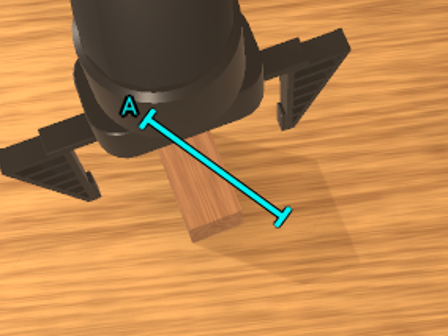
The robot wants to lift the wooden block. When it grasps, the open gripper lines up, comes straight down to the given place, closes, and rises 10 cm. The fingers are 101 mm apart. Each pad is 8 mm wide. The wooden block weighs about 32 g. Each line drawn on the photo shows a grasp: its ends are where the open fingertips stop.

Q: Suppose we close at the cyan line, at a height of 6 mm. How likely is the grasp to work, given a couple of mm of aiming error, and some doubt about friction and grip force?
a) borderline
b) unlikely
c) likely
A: b
